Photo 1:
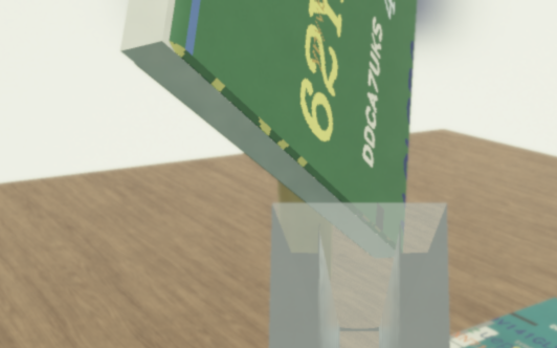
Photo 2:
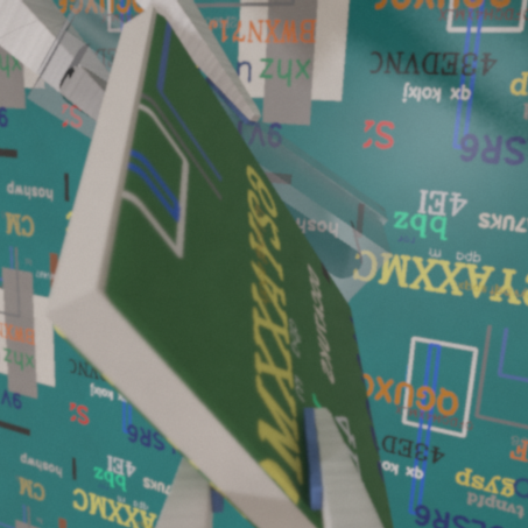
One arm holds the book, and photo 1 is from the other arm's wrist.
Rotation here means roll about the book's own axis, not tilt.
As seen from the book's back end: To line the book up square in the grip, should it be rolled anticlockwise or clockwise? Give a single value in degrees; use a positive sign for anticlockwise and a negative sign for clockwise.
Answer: -28
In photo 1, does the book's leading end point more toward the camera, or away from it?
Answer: toward
